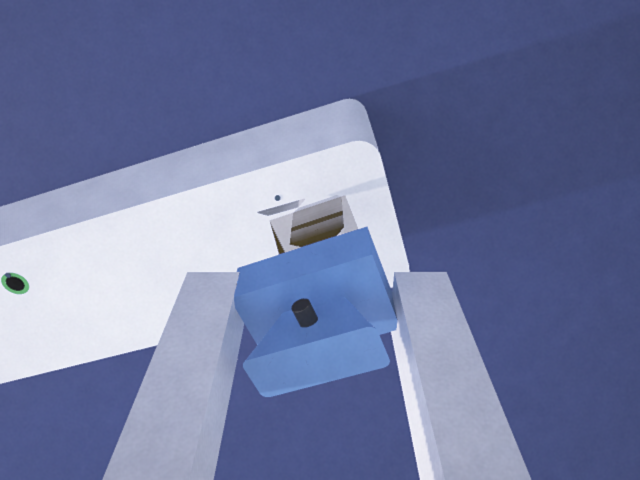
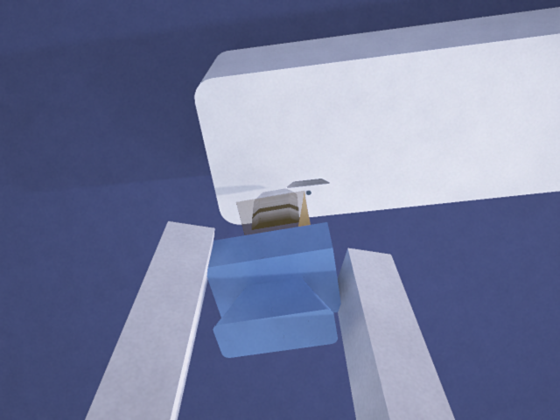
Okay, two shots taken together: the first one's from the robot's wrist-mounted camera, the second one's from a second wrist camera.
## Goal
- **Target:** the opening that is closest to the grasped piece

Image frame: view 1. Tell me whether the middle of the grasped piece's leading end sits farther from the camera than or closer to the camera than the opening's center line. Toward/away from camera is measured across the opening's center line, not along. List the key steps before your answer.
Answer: View 1: leading end at [318, 203], opening at [281, 208]
View 2: leading end at [274, 192], opening at [307, 182]
Let g be the gap along the axis, d the offset away from view 1's camera, and s the offset to the right in view 1
s ≈ 11.5 mm
In view 1 it looks -3.0 mm out along the axis: 0.47 g + 0.88 d - 0.07 s = -3.0
In view 2 it looks 1.7 mm out along the axis: 0.46 g - 0.81 d - 0.36 s = 1.7
Solving: g = 4.3 mm, d = -4.8 mm
Answer: Closer
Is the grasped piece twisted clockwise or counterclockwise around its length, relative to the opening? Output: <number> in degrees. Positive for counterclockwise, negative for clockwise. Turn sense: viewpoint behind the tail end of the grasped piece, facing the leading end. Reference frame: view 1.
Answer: 4
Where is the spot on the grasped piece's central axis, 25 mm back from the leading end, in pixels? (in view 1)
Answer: [317, 246]
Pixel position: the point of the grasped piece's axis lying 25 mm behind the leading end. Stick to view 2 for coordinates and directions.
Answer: [275, 230]
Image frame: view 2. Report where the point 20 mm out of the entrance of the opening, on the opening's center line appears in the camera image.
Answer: [311, 210]
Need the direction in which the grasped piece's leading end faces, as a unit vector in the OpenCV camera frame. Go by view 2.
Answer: [-0.01, -0.51, 0.86]
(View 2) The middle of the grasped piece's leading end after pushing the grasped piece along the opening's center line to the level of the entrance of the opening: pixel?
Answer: [274, 186]
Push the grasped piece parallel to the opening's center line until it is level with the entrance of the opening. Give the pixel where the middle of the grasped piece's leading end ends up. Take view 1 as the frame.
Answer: [318, 197]
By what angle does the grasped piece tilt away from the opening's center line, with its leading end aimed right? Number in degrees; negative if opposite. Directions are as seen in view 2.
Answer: -1
